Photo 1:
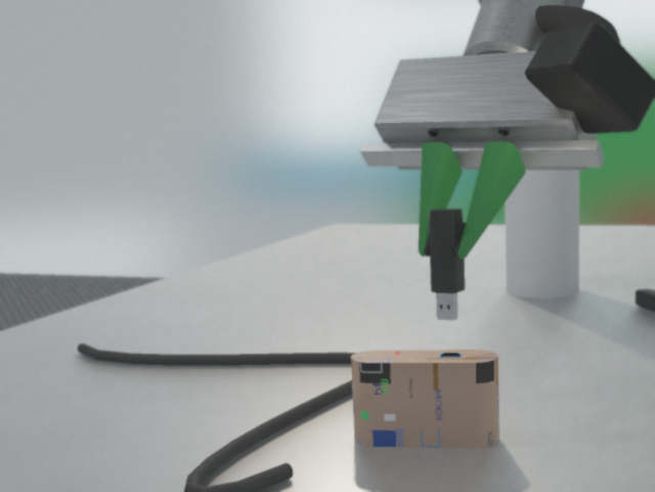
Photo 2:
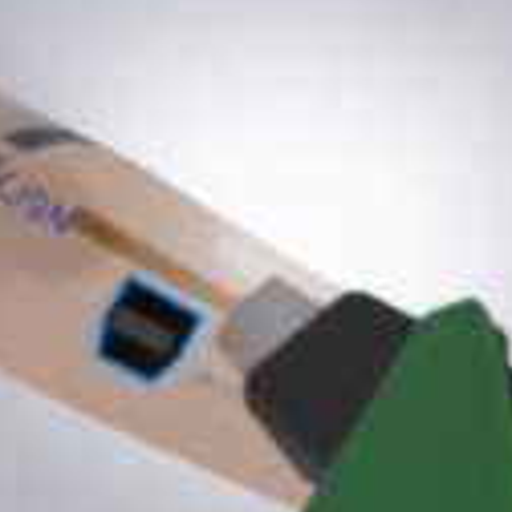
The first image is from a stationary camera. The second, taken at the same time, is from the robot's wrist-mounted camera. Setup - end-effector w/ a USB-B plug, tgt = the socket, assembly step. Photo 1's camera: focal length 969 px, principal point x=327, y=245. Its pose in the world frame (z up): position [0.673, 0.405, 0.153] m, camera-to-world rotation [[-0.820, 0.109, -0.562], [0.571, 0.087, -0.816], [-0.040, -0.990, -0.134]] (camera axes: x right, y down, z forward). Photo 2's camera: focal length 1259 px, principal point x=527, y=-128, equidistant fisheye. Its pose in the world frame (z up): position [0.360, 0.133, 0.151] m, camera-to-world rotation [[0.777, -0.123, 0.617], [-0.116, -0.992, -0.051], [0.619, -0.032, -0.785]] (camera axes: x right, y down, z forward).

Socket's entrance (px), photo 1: x=450, y=355
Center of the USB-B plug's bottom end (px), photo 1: x=448, y=318
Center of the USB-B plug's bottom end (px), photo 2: x=263, y=336
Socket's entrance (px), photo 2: x=145, y=332
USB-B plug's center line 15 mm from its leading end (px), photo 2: x=356, y=400
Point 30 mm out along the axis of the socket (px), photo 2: x=301, y=448
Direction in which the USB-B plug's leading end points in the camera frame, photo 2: [-0.61, 0.00, 0.80]
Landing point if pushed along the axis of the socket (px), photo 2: x=177, y=282
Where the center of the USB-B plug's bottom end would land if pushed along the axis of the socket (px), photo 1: x=449, y=358
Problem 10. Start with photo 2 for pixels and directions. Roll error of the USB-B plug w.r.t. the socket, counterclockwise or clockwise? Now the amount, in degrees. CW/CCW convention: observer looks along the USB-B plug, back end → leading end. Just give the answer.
Clockwise, 22.9°
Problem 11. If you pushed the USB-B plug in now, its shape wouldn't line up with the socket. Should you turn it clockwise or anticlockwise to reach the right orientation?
Turn it anticlockwise.
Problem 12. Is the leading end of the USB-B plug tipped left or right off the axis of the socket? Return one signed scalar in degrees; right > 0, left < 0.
0.9
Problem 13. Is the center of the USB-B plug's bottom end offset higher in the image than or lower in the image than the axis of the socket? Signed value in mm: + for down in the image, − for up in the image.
-4
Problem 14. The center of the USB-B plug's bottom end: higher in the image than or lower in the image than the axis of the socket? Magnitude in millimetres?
Higher, 4 mm
